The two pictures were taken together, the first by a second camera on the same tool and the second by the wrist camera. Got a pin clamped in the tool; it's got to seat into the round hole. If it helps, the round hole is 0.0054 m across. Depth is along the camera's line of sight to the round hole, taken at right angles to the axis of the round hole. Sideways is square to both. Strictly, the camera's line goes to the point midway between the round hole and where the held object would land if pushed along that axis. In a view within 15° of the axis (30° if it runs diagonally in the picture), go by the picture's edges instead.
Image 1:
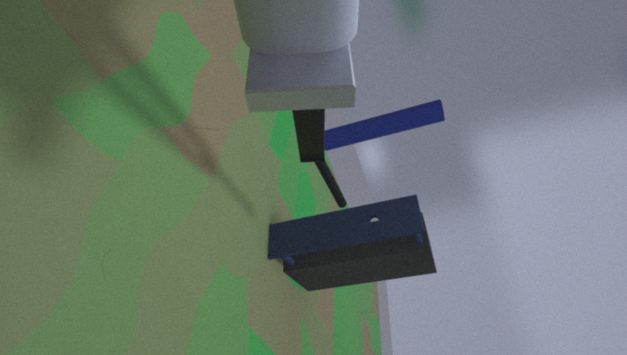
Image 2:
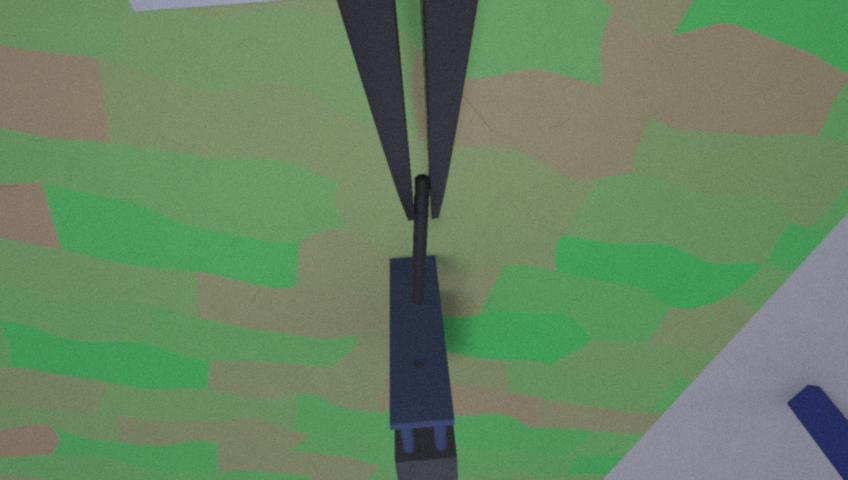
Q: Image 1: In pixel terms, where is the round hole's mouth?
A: (373, 219)
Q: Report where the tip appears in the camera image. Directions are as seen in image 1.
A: (342, 204)
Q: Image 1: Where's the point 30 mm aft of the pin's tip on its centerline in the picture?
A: (325, 172)
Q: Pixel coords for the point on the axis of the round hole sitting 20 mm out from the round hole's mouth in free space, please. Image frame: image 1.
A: (365, 204)
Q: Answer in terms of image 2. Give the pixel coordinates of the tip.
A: (417, 302)
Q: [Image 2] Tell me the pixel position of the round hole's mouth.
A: (419, 362)
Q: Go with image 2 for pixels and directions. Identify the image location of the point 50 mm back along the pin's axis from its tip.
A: (421, 196)
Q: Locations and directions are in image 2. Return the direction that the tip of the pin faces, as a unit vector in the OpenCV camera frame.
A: [-0.03, 0.80, 0.60]
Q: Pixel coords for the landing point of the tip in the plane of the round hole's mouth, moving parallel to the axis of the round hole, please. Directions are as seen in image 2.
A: (421, 339)
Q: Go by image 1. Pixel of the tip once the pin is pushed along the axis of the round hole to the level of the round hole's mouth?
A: (353, 221)
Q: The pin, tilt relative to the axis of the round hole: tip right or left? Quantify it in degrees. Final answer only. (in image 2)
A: left, 5°
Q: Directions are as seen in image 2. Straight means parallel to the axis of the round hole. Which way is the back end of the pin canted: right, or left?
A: It's canted right.
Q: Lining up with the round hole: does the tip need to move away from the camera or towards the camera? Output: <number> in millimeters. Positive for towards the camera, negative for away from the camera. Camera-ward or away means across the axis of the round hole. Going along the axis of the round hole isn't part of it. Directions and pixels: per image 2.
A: 12.5
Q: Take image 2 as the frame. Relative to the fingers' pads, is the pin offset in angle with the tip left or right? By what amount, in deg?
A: left, 5°
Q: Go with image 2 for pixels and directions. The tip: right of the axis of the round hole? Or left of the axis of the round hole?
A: right
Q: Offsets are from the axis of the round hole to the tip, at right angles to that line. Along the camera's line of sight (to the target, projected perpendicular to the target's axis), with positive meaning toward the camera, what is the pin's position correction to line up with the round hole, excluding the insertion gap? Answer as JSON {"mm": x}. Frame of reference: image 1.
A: {"mm": 5.4}
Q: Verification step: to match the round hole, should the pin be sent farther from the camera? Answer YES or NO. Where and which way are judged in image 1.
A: NO
